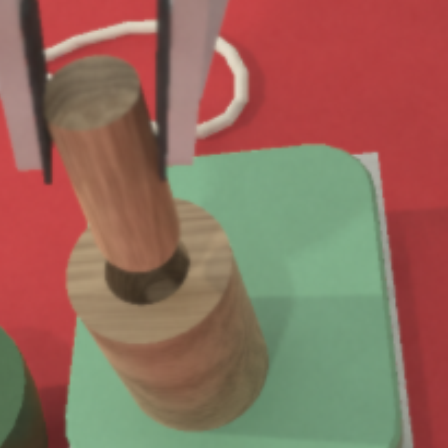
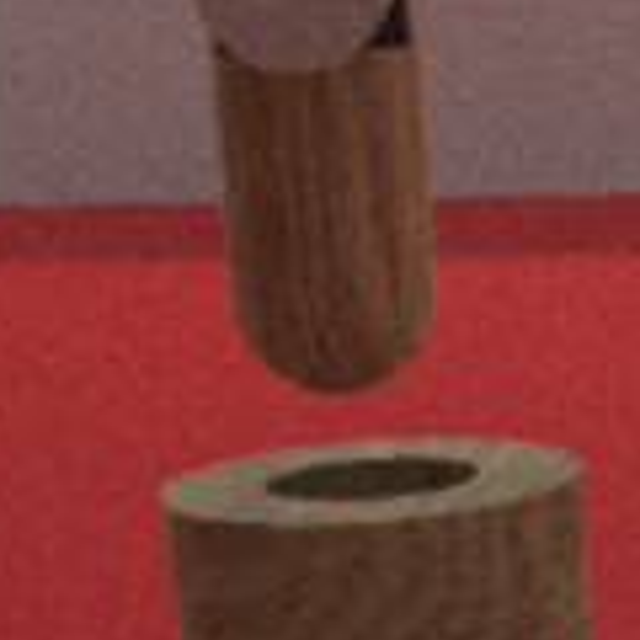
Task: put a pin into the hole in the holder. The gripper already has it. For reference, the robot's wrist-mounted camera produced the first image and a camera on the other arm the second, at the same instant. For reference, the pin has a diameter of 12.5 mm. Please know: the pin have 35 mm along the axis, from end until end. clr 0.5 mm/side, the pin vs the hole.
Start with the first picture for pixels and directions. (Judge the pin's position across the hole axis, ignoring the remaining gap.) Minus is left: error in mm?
0.8 mm

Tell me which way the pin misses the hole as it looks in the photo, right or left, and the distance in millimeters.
Right, 0.8 millimeters

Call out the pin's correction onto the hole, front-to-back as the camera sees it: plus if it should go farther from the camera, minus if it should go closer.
+1.5 mm

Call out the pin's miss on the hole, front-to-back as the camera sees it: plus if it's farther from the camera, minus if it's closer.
-1.5 mm

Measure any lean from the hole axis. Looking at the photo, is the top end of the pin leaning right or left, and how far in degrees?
Right, 4°

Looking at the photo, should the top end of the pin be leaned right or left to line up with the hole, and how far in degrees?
Left, 4°

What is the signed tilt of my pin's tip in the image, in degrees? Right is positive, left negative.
-4°
